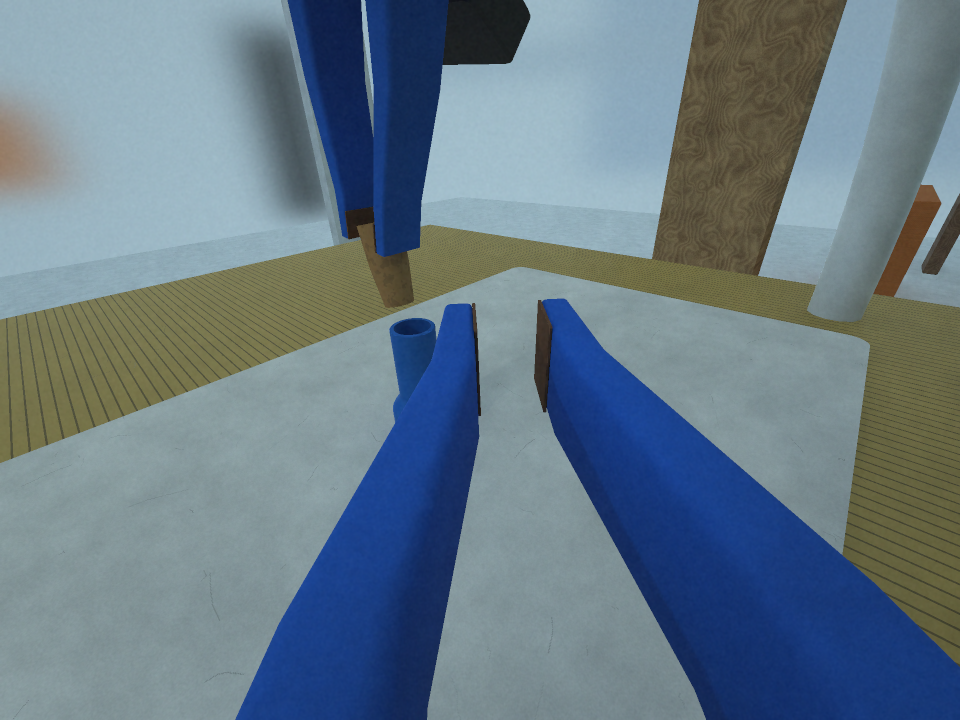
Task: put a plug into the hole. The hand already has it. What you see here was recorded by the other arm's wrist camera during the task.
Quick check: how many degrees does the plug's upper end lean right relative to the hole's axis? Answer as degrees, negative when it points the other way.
-6
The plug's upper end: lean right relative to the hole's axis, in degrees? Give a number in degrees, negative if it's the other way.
-6
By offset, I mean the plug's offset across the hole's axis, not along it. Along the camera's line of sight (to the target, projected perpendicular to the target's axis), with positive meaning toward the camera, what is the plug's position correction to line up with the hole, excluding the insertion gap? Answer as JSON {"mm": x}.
{"mm": -3.0}
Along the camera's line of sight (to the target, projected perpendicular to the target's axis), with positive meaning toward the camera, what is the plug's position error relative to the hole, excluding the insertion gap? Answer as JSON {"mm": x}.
{"mm": 3.0}
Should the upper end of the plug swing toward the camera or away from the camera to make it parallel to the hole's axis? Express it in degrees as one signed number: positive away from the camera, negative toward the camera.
-10
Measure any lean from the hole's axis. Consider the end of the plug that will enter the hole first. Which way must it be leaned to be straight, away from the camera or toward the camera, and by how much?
Away from the camera, 10°
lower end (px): (399, 303)
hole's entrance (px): (412, 326)
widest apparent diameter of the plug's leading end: 30 px
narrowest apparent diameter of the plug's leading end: 6 px
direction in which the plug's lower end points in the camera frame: [0.18, 0.92, 0.36]
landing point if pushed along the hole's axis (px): (403, 329)
